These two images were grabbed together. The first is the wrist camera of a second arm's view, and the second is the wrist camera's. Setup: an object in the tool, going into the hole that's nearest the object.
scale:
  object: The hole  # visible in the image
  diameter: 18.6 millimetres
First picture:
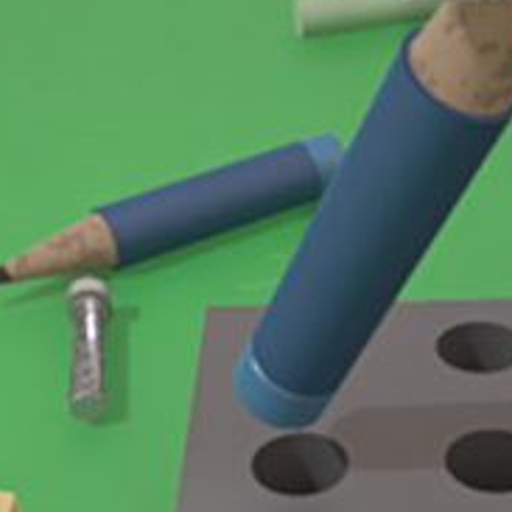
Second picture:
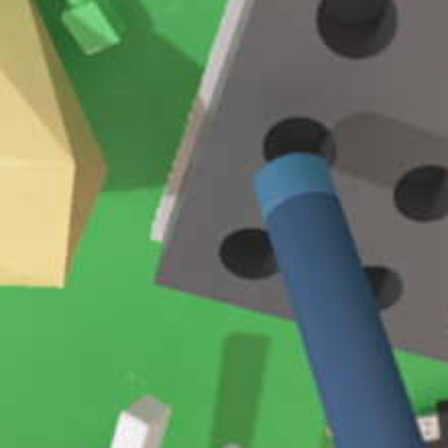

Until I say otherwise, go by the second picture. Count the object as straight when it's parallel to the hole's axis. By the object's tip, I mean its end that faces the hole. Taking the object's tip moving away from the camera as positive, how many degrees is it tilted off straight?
-23°
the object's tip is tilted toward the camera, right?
yes
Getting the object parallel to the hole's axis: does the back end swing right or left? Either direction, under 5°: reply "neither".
Left
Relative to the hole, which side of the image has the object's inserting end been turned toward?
Left
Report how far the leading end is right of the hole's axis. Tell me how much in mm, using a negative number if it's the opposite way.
-2.3
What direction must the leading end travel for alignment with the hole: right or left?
Right
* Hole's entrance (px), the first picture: (299, 463)
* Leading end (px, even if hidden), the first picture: (278, 391)
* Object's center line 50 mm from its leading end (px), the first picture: (387, 202)
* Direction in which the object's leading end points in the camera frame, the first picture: [-0.32, 0.48, 0.82]
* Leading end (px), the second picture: (290, 173)
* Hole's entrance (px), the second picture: (299, 149)
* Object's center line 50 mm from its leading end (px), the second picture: (353, 365)
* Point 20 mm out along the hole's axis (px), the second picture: (299, 195)
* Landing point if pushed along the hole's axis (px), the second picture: (290, 139)
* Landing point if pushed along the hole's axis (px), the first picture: (283, 456)
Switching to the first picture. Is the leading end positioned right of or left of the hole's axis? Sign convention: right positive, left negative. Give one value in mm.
-3.0
